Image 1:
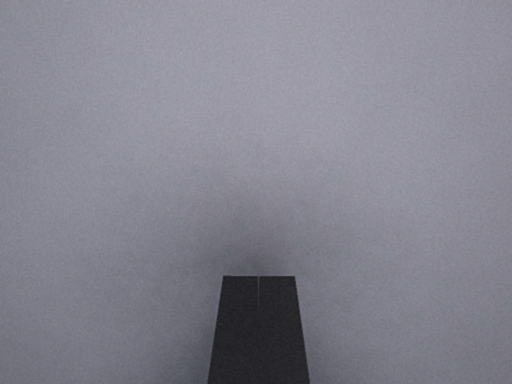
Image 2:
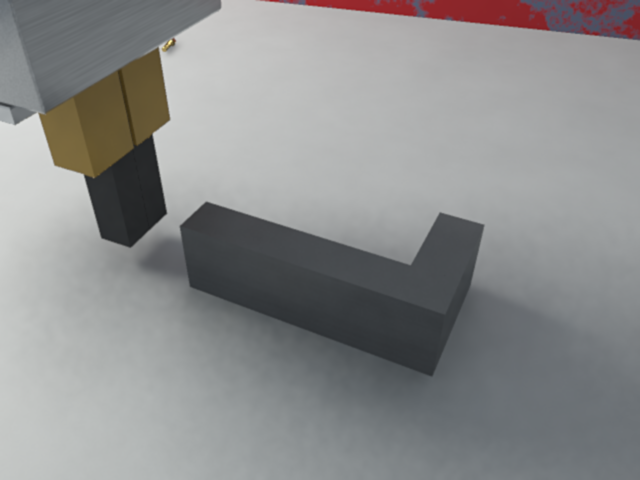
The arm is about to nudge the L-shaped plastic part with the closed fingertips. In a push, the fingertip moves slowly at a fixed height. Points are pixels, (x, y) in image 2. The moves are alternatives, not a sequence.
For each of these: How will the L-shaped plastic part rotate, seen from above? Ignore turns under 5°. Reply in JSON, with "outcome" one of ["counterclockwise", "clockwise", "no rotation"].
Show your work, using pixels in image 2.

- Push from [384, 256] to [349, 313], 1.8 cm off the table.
Center of mass: [346, 281]
Looking along the push, its line passes 0.9 cm left of the center of mass.
Pushing on the left turns it clockwise.
Answer: {"outcome": "clockwise"}

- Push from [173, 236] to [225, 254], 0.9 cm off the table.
Center of mass: [346, 281]
The line of the push goes through the center of mass.
That leaves almost no lever to turn it.
Answer: {"outcome": "no rotation"}

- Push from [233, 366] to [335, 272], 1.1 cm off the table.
Center of mass: [346, 281]
Looking along the push, its line passes 1.0 cm left of the center of mass.
Pushing on the left turns it clockwise.
Answer: {"outcome": "clockwise"}
